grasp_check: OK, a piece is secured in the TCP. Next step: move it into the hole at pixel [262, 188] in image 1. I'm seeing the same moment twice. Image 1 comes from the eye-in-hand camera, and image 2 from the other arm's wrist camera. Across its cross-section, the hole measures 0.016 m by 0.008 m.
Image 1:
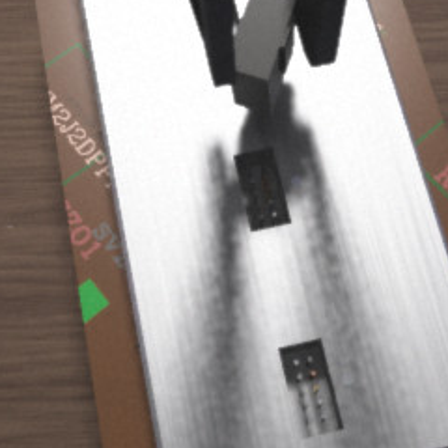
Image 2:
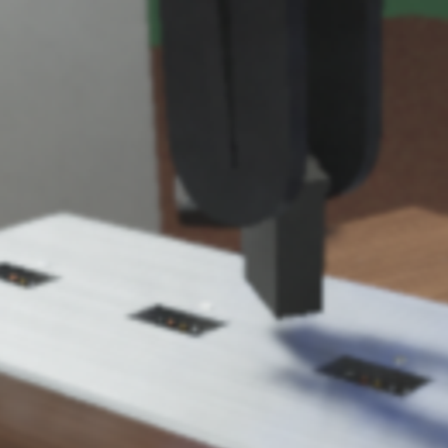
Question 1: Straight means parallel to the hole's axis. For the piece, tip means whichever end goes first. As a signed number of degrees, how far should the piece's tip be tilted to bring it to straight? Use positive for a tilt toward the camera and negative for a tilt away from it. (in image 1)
+5.3°

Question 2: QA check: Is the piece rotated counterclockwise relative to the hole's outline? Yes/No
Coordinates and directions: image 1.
No

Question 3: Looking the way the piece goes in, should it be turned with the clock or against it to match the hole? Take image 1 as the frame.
Against it

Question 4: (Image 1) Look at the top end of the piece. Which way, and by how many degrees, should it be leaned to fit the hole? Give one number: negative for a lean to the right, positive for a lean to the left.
-2.1°

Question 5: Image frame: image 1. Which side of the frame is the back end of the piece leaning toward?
Left

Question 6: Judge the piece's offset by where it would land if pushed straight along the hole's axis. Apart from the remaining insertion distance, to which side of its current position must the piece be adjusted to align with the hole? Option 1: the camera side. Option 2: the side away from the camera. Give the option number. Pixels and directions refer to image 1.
1

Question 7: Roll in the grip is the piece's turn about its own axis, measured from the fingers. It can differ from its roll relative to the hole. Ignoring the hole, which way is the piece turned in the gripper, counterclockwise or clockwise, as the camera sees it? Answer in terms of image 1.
It's turned clockwise in the gripper.

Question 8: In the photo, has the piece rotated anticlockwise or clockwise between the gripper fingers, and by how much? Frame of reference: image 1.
It has rotated 30.9° clockwise between the fingers.
